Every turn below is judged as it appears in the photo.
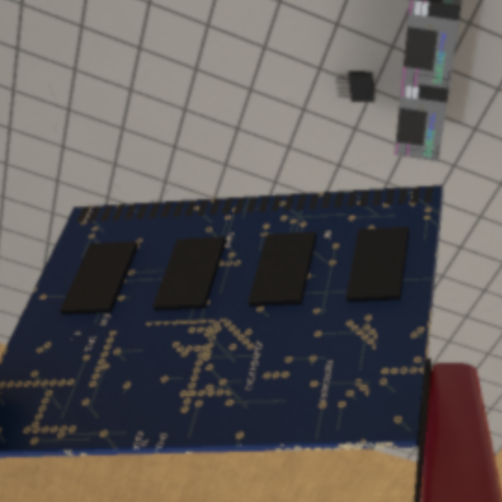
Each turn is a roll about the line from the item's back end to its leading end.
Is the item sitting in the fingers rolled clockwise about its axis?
No
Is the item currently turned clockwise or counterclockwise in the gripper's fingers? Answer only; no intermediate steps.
Counterclockwise
